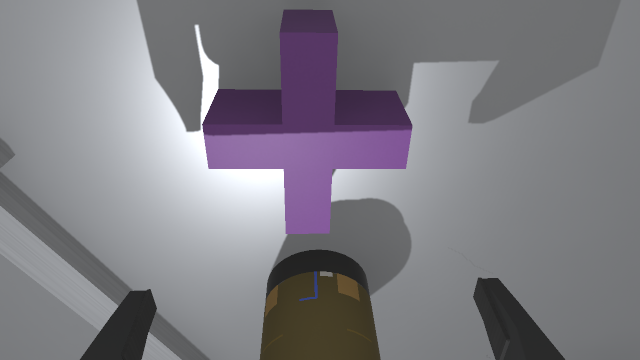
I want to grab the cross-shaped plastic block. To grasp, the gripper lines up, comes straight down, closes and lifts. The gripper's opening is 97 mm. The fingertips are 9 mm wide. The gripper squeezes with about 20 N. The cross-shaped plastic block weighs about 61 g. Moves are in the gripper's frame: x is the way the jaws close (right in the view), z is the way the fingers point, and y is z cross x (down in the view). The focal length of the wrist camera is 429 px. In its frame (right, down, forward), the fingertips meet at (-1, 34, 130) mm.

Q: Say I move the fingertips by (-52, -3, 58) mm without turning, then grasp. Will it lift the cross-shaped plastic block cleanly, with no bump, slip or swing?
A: No

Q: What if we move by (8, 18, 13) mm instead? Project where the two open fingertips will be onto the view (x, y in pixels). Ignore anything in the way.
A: (198, 305) and (475, 295)

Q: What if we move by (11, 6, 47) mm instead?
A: (219, 216) and (461, 208)
